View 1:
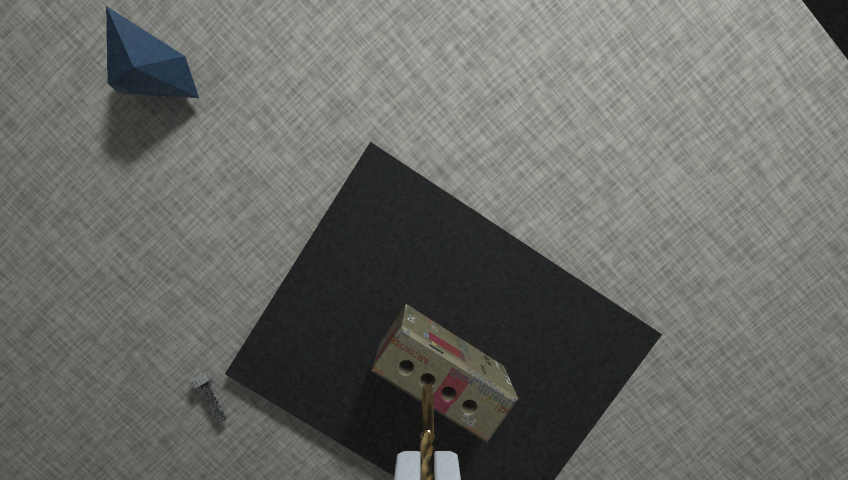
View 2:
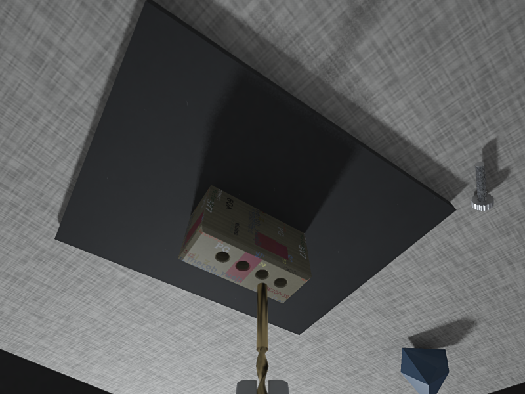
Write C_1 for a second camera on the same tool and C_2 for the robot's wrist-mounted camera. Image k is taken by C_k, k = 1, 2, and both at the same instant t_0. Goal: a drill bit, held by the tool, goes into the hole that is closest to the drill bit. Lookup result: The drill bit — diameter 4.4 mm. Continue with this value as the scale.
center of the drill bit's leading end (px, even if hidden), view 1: (427, 389)
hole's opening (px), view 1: (427, 381)
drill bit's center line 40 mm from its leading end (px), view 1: (427, 461)
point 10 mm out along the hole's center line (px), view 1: (427, 393)
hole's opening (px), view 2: (262, 274)
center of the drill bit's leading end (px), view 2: (262, 285)
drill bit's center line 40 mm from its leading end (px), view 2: (262, 381)
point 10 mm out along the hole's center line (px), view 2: (262, 292)
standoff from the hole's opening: 6 mm
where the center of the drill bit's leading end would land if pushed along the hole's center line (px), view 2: (262, 274)
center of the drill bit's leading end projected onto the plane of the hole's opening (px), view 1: (427, 381)
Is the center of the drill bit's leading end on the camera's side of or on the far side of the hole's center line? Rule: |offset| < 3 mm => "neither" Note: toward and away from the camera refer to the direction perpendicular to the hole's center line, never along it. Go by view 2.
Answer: neither
